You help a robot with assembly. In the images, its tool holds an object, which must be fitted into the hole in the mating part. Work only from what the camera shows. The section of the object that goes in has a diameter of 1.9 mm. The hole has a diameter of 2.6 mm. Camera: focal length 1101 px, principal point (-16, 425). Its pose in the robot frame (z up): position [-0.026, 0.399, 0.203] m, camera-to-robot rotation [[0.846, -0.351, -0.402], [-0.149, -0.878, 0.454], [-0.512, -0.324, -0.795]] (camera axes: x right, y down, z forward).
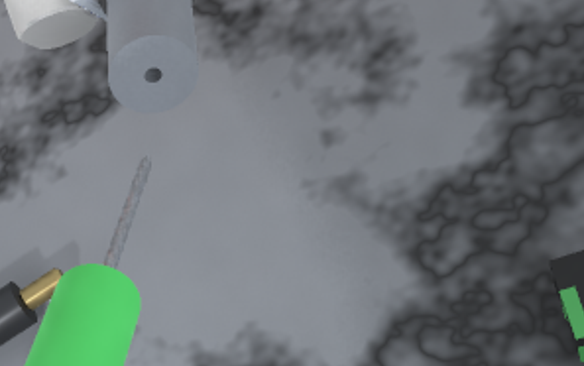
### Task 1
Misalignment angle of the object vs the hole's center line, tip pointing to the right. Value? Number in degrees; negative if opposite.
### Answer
12

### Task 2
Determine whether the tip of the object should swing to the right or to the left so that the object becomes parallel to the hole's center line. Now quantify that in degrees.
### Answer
Left, 12°

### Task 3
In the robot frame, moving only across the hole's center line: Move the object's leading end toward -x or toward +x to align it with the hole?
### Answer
+x

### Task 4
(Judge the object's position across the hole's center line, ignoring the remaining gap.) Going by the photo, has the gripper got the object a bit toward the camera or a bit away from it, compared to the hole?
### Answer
A bit away from the camera, 3.3 mm.

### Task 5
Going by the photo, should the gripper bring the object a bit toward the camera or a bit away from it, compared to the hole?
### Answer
A bit toward the camera, 3.3 mm.

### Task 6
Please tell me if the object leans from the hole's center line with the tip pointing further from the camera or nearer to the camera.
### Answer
Further

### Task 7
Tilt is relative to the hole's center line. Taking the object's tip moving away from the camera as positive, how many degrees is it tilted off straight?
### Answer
9°

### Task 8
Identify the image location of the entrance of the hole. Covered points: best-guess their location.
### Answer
(153, 75)

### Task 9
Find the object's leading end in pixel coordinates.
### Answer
(148, 155)

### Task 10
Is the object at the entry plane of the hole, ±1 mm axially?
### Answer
No

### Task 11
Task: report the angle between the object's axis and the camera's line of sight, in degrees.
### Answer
31°

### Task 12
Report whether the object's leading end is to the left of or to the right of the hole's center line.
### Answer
Left

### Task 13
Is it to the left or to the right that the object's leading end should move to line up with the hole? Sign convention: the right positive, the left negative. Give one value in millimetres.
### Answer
1.3

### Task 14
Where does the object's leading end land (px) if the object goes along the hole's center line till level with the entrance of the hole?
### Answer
(145, 94)

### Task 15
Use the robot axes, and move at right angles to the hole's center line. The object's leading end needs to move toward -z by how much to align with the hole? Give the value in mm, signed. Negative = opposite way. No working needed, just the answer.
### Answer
-2.5

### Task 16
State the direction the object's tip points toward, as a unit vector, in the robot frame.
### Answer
[0.20, 0.86, -0.47]

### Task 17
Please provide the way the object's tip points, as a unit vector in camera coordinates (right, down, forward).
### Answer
[0.28, -0.68, 0.68]

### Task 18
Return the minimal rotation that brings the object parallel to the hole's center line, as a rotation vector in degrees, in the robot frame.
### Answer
[12, 1, 8]

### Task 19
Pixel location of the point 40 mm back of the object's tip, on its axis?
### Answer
(89, 324)
